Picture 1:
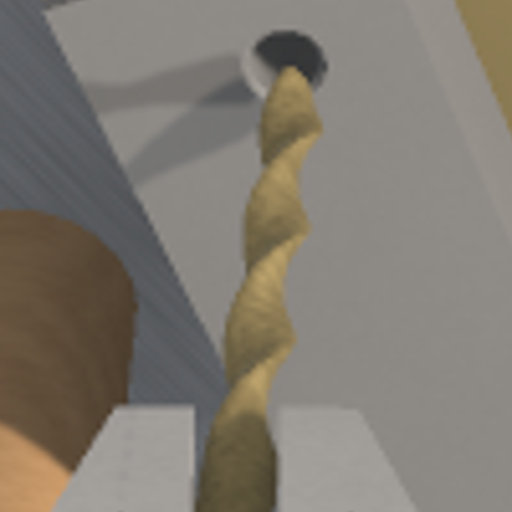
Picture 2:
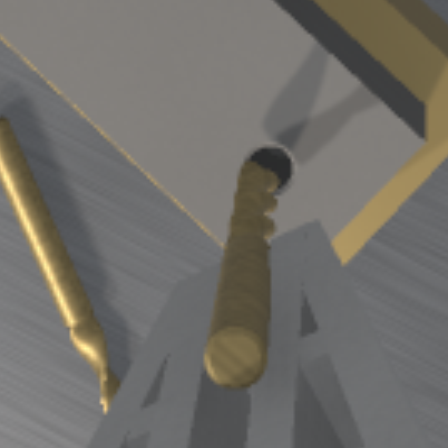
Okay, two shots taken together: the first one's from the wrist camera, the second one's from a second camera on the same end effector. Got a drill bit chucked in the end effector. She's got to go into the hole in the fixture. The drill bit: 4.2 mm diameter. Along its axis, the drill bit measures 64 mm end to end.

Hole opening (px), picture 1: [284, 66]
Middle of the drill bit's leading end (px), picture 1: [297, 92]
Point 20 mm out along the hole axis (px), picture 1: [283, 249]
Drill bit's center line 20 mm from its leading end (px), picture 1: [268, 283]
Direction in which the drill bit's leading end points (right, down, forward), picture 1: [0.10, -0.47, 0.88]
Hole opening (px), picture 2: [269, 169]
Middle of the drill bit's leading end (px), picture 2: [258, 176]
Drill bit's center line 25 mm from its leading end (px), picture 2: [252, 230]
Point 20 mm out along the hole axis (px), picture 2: [250, 219]
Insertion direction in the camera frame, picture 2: [0.09, -0.05, 0.99]
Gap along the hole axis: 2.7 mm
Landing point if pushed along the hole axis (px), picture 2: [261, 170]
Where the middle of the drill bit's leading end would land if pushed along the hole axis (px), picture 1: [297, 70]
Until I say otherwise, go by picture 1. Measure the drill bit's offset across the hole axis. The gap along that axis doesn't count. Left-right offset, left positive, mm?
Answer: -0.9 mm
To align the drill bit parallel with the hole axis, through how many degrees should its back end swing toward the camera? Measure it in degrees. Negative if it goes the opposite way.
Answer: 1
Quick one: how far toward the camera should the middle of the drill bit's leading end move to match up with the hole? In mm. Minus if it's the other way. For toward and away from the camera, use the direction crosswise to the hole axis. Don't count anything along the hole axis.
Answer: 0.3
